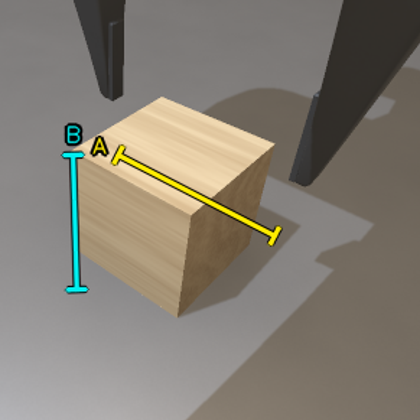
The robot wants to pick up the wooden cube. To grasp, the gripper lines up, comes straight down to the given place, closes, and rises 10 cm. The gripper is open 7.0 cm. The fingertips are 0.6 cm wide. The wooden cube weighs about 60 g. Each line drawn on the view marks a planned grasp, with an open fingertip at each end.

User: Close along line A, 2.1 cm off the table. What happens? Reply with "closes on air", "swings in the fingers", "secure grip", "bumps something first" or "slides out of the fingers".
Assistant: secure grip
